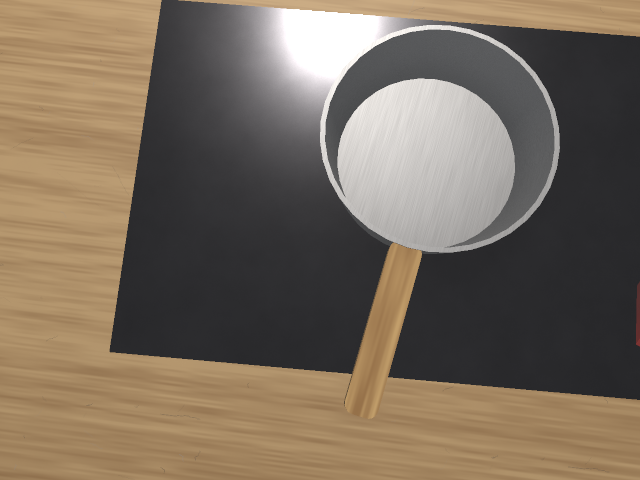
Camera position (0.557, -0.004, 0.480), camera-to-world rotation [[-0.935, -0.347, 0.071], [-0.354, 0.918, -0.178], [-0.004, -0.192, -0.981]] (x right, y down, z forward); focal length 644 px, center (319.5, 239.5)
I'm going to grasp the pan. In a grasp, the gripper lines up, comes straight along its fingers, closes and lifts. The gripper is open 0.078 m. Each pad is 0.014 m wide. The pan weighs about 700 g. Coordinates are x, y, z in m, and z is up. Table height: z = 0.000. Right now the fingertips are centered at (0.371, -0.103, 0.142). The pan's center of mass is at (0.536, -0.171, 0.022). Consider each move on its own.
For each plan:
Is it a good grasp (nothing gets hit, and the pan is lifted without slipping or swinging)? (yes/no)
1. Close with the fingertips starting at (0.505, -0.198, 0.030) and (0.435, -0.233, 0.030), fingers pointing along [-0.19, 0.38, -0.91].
no
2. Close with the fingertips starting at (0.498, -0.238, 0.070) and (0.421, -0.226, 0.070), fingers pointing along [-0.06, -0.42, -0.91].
no
